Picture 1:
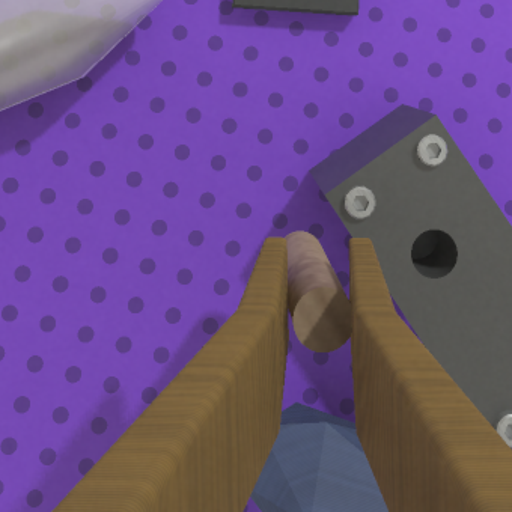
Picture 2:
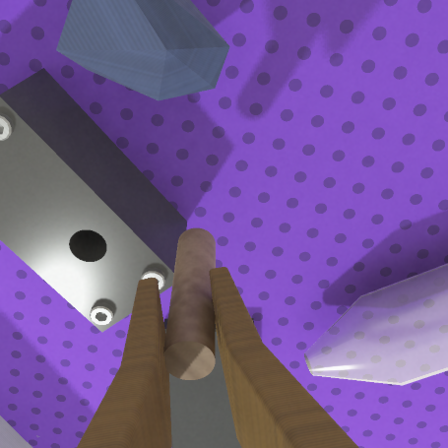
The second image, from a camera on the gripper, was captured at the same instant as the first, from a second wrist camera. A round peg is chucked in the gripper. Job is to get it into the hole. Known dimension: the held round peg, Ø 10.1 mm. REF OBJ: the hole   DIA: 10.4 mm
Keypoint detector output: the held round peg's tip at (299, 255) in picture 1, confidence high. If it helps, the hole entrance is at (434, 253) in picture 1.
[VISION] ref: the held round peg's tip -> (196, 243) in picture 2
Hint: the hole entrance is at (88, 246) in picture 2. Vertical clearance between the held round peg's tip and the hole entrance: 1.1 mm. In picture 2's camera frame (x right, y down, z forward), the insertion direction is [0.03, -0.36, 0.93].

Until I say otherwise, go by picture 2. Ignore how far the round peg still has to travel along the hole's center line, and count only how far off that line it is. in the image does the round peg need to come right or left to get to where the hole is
left
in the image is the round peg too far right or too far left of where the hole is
too far right
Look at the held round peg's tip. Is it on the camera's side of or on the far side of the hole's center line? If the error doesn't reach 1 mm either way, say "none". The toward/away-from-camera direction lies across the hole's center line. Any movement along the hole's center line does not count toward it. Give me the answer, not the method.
camera's side
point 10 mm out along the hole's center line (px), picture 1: (448, 267)
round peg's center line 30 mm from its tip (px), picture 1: (317, 302)
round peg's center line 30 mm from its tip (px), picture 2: (191, 328)
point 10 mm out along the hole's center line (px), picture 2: (77, 268)
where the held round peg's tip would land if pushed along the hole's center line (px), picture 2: (196, 241)
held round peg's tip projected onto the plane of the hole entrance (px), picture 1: (299, 253)
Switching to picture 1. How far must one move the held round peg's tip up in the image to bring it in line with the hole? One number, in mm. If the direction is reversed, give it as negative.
-0.6
